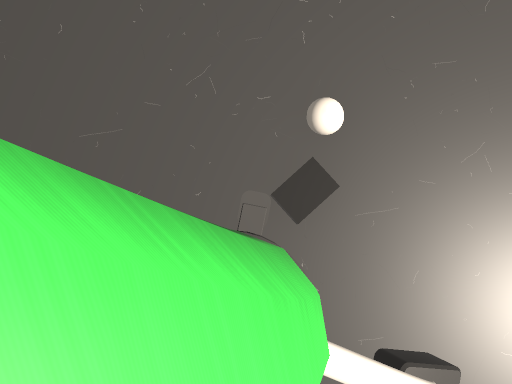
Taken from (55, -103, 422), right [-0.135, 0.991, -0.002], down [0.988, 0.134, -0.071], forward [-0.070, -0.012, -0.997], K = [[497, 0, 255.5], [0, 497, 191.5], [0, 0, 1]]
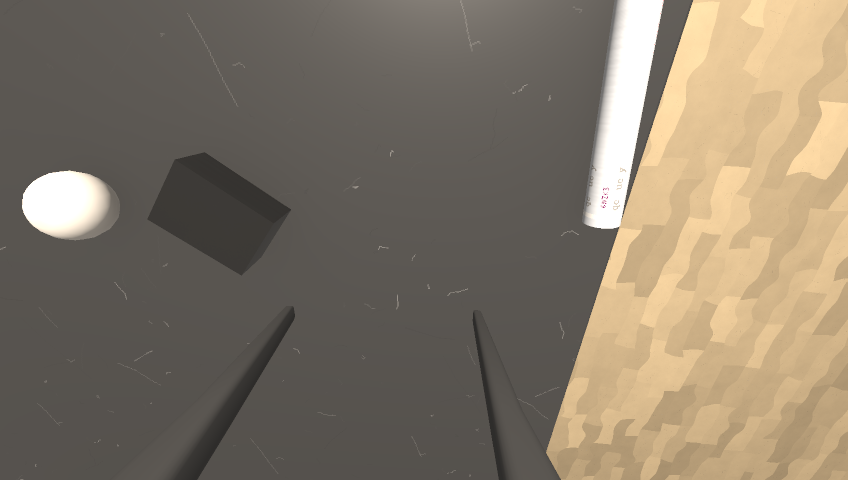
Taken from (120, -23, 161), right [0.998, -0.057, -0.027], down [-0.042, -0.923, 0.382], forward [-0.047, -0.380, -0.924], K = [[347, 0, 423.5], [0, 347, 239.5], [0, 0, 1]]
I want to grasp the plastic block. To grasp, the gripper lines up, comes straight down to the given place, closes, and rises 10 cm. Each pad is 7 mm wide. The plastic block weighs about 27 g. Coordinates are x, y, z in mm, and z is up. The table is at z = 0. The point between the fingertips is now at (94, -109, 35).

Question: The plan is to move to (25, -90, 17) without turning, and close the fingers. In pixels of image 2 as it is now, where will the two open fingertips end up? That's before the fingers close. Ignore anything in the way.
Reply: (156, 259) and (320, 263)

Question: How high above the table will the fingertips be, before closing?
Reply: 17 mm

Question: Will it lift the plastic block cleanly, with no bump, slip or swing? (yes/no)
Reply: no
